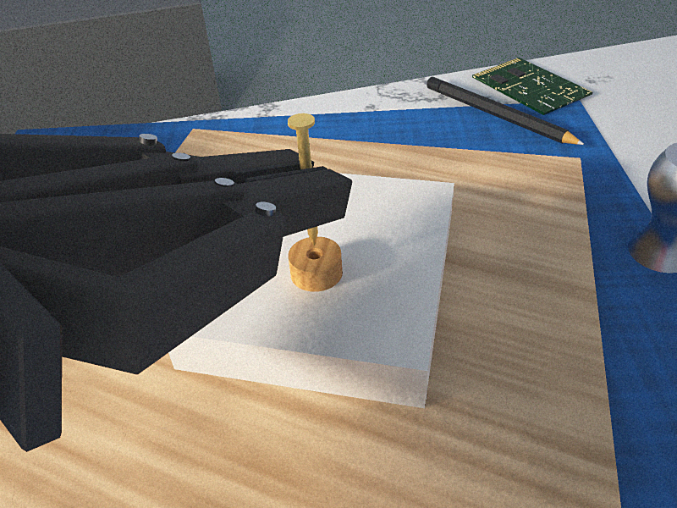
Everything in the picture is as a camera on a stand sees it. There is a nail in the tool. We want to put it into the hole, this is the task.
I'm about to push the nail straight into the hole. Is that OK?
Yes. It's lined up and straight, so guide it straight in.
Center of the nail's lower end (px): (314, 245)
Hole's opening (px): (314, 253)
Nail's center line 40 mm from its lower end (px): (302, 136)
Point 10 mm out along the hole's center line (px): (312, 230)
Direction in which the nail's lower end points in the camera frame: [0.05, 0.75, 0.66]
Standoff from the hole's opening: 3.7 mm
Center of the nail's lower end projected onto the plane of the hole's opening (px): (315, 253)
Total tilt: 0.4°
